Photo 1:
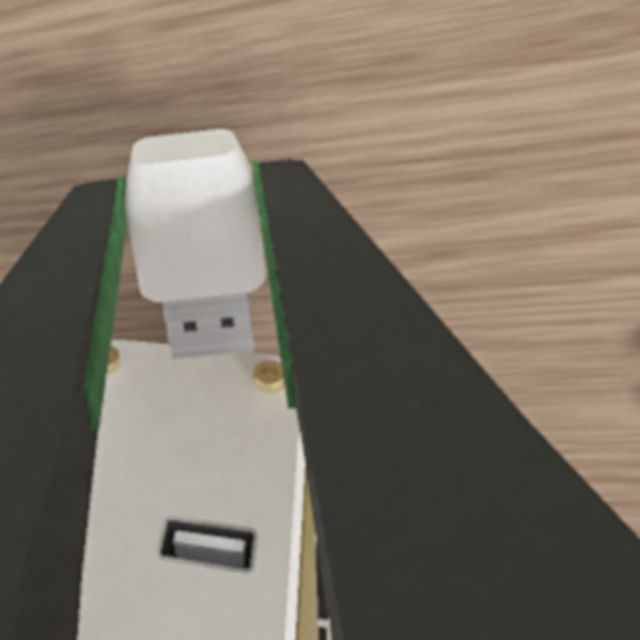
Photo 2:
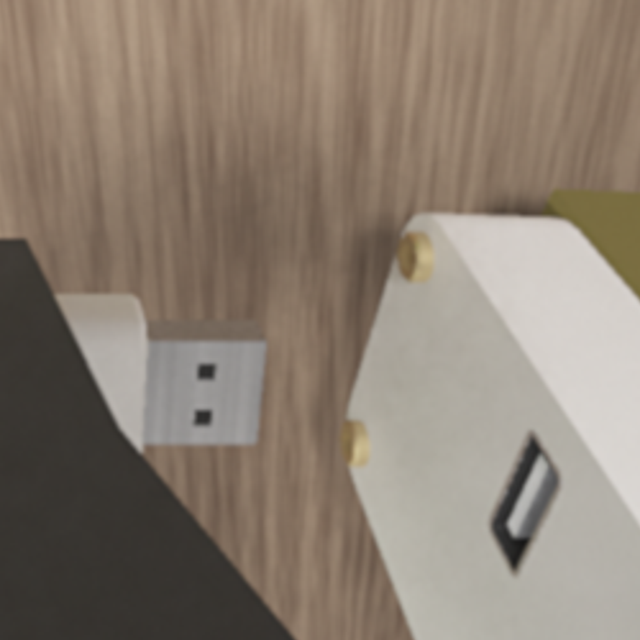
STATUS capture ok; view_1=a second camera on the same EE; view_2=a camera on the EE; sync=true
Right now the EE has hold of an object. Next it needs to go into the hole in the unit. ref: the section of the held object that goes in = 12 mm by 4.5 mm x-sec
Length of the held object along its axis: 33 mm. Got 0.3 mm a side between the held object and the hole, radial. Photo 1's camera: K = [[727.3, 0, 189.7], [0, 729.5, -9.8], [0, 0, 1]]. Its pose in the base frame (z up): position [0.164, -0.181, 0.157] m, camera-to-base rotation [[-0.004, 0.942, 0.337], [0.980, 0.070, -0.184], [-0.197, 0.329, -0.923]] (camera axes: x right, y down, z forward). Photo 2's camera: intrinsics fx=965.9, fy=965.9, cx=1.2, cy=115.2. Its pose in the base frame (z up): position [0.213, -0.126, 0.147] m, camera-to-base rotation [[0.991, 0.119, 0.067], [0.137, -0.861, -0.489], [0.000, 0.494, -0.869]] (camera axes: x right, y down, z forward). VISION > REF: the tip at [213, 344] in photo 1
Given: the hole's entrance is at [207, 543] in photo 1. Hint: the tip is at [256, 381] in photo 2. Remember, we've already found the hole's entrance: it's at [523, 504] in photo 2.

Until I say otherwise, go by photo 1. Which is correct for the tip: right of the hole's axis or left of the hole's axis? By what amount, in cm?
0.36 cm right

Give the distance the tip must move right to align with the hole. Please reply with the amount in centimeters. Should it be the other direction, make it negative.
-0.36

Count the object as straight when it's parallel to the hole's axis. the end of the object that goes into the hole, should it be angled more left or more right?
left

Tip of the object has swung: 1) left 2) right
2

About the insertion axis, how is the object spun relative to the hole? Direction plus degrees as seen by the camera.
CCW 11°

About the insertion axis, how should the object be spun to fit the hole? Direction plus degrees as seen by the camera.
CW 11°

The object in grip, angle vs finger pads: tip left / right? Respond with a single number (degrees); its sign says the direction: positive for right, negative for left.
0

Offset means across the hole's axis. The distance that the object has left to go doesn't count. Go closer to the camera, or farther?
Closer.

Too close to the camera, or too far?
Too far.

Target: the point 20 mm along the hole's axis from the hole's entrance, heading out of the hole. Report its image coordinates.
[195, 434]

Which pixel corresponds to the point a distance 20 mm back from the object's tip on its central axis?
[195, 228]

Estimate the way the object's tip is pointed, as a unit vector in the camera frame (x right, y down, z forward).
[0.13, 0.94, 0.31]

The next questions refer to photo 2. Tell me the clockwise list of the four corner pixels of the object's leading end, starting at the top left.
[255, 318], [267, 341], [257, 445], [246, 418]

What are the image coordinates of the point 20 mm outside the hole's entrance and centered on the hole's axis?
[301, 497]

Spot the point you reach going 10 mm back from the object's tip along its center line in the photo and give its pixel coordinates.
[158, 381]

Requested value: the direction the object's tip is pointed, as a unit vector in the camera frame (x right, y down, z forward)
[1.00, 0.00, 0.00]

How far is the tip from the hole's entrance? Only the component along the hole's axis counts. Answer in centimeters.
2.08 cm

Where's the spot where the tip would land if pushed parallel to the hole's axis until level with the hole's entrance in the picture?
[458, 389]

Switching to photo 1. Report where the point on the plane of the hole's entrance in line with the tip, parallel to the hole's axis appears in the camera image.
[222, 450]
